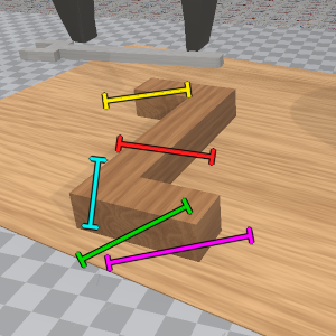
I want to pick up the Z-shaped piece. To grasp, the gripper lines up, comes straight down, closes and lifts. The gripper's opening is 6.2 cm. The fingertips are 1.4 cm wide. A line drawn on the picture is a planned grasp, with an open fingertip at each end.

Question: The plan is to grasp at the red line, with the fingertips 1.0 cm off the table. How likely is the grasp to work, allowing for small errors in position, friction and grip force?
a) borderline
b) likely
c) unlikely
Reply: b
